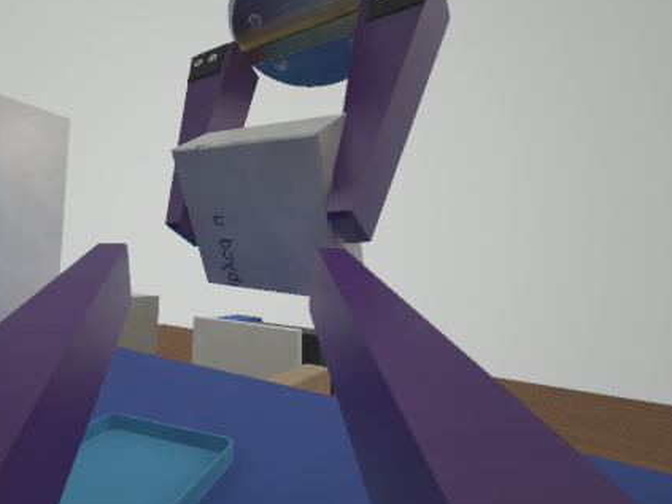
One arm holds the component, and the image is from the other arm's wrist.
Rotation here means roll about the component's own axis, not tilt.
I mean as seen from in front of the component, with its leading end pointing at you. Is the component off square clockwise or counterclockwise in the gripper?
clockwise

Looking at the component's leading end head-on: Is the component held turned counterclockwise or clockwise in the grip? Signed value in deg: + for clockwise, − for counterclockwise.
+3.7

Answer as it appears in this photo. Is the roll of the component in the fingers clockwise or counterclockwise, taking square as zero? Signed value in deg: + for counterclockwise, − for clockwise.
-3.7

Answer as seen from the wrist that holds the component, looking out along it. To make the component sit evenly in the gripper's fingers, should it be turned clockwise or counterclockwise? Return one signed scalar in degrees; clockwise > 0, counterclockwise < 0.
+3.7
